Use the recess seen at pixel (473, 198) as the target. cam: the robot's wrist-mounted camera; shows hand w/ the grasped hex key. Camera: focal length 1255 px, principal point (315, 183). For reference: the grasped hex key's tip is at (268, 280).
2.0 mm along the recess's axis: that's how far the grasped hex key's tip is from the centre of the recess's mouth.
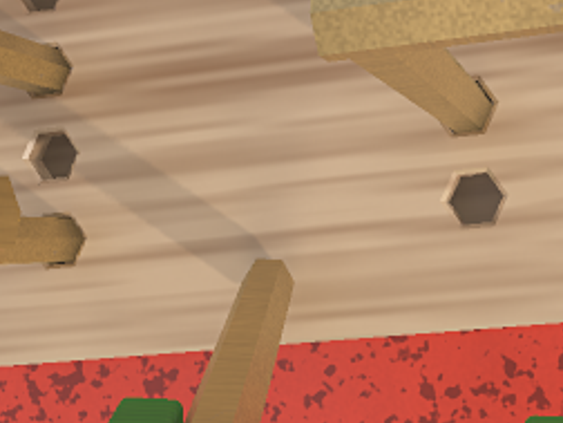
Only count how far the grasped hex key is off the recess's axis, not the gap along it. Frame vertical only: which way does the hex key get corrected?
Toward the top
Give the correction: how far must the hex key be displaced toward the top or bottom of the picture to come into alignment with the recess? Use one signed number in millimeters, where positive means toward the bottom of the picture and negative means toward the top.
-11.6 mm
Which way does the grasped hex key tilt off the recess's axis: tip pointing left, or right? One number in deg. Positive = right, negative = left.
-10
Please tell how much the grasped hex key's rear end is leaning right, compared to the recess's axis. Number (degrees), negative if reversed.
10
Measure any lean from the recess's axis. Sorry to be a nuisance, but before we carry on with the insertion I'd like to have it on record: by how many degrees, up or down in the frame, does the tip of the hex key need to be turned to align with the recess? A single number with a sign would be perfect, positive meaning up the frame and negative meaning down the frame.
-12°
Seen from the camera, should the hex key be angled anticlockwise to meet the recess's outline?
Yes
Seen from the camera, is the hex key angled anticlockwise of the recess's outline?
No
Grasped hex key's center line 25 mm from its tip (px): (252, 329)
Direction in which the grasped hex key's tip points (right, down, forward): [0.04, -0.17, 0.99]
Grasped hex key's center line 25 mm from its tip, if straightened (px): (215, 287)
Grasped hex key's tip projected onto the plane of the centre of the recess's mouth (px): (272, 279)
